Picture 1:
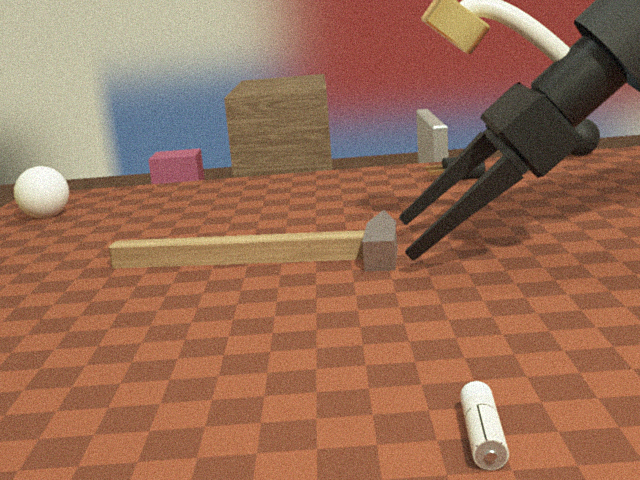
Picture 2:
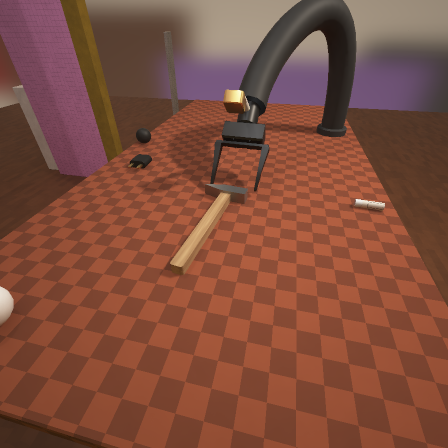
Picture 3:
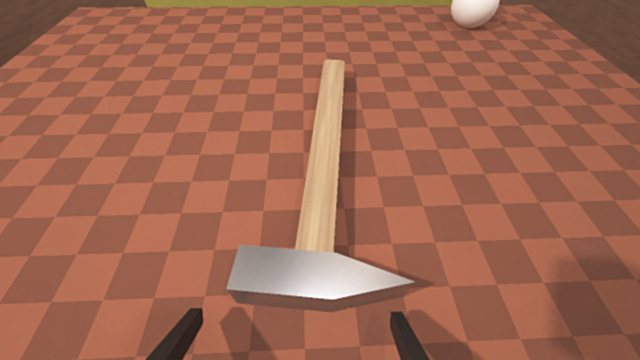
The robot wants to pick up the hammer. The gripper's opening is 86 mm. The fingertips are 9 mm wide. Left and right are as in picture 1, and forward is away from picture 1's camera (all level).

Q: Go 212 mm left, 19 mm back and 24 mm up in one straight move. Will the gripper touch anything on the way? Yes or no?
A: Yes
